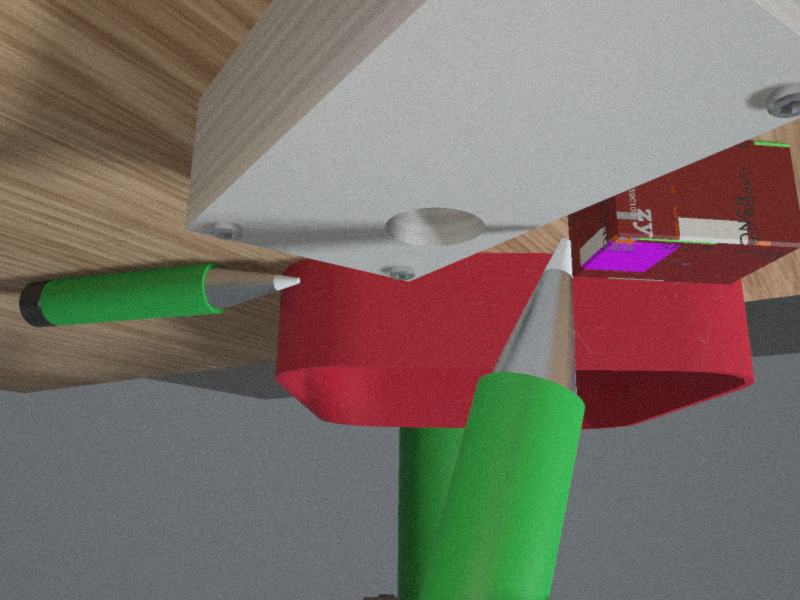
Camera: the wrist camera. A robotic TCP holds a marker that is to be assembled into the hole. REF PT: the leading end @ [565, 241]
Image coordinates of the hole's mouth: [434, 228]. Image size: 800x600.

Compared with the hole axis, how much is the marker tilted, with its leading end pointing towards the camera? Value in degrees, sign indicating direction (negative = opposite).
-13
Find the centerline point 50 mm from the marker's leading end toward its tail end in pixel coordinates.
[494, 551]
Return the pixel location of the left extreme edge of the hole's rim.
[385, 230]
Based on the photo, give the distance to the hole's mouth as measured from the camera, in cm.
11.5 cm
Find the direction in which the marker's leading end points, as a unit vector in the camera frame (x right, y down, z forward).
[0.29, -0.85, 0.44]
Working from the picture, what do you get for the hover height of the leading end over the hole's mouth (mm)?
2.9 mm
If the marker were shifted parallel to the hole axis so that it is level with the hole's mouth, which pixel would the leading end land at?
[564, 224]
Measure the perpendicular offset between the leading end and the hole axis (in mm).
21.3 mm
